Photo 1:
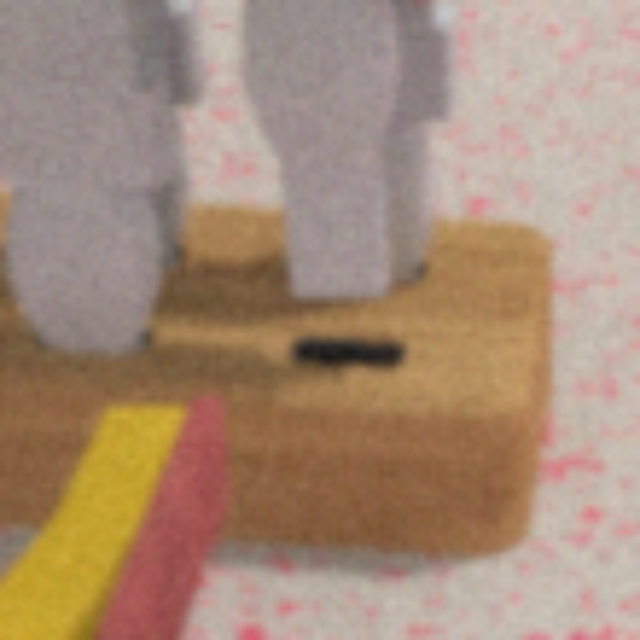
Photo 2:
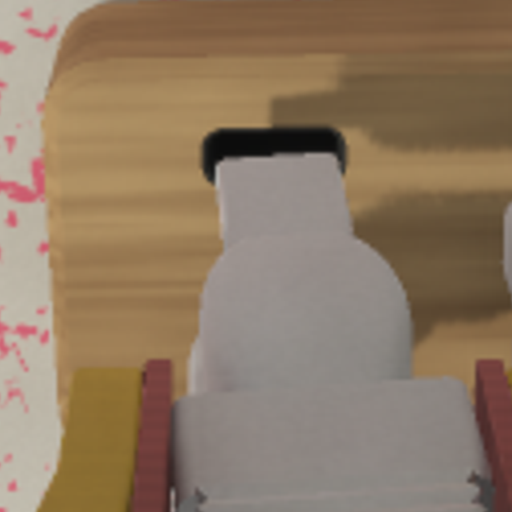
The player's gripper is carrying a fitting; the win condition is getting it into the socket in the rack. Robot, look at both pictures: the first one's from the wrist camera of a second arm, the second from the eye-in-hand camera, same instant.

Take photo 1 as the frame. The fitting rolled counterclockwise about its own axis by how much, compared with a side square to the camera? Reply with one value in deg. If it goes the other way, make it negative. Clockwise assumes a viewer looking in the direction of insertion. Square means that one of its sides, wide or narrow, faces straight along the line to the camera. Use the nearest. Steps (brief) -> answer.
Across its tip, its midline runs from (295, 291) to (385, 291)
Square to the camera, that would run from (294, 294) to (386, 287)
So it's rolled about 11° clockwise
Answer: -11
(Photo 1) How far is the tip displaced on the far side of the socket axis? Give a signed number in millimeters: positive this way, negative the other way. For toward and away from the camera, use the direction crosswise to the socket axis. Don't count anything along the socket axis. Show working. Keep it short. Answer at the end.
Photo 1: tip at (340, 291), socket at (348, 352)
Photo 2: tip at (276, 170), socket at (274, 157)
Let g be the gap along the axis, d the offset away from photo 1's camera, and s the offset to the right in photo 1
s ≈ -0.5 mm
In photo 1 it looks 7.0 mm out along the axis: 0.82 g + 0.58 d = 7.0
In photo 2 it looks 1.2 mm out along the axis: 0.31 g + 0.94 d + 0.15 s = 1.2
Solving: g = 9.9 mm, d = -1.9 mm
Answer: -1.9
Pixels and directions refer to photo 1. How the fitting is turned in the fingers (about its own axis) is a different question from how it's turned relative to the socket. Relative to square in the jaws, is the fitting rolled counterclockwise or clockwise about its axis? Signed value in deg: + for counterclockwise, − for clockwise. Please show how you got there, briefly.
Across its tip, its midline runs from (295, 291) to (385, 291)
Square in the fingers, that would run from (295, 290) to (385, 291)
So it's rolled about 2° counterclockwise
Answer: 2
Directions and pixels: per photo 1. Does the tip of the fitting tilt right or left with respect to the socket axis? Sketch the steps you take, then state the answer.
Tip at (340, 291)
30 mm back along its center line: (318, 39)
If it were straight, that would be at (327, 58)
The difference has a component of 8.2 px left
At about 9.34 px/mm, that's 8.2 / 9.34 = 0.9 mm
Its tail end leans asin(0.9 / 30) = 2° that way, so its tip points right
Answer: right
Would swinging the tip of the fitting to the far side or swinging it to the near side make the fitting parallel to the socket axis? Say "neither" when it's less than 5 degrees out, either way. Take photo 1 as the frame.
far side
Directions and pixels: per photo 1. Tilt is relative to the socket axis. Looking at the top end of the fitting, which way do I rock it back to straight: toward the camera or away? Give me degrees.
Toward the camera, 10°
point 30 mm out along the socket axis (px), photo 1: (336, 129)
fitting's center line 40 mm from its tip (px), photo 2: (319, 426)
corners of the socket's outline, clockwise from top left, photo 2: (206, 134), (340, 131), (340, 180), (208, 182)
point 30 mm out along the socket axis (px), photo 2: (279, 274)
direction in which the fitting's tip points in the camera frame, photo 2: [-0.06, -0.56, 0.83]
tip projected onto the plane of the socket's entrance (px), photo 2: (274, 136)
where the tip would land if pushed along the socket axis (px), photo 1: (344, 362)
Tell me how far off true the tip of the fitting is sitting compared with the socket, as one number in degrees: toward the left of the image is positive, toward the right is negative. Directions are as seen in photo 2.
3°
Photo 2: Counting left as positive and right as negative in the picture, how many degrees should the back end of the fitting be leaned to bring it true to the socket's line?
3°
